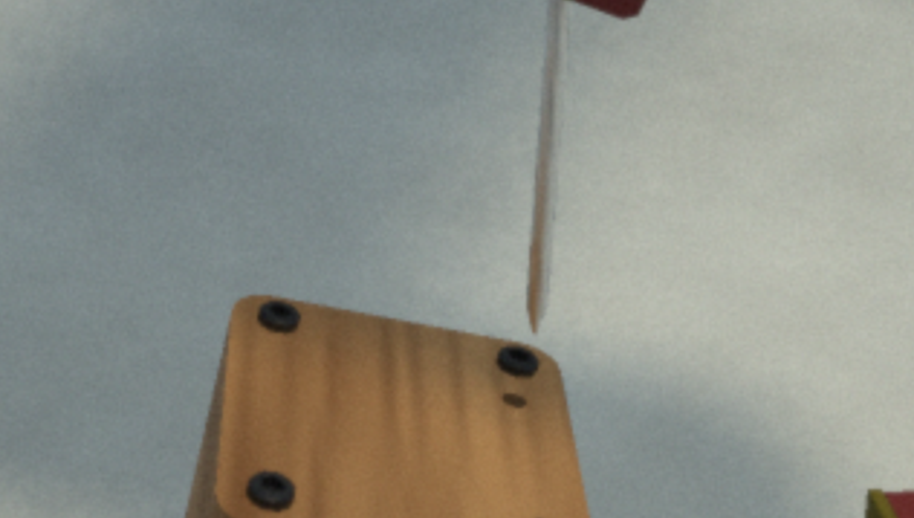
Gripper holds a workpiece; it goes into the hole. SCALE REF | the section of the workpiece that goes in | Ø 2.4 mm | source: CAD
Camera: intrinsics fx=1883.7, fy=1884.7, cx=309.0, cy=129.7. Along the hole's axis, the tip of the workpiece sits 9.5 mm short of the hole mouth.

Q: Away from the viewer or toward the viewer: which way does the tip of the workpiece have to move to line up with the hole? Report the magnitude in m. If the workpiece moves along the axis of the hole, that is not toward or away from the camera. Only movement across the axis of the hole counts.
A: Away, 0.0007 m
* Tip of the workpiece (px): (534, 333)
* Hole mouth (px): (513, 400)
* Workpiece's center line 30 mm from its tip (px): (553, 88)
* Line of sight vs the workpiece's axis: 59°
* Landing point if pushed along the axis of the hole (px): (512, 403)
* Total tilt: 11°
